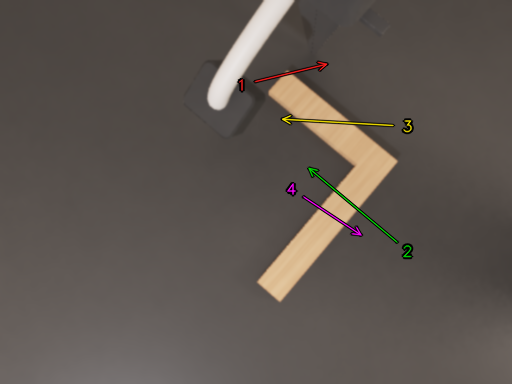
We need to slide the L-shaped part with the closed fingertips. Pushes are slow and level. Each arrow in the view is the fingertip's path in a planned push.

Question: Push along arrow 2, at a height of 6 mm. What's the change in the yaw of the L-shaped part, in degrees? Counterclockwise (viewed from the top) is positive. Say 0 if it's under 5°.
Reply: 0
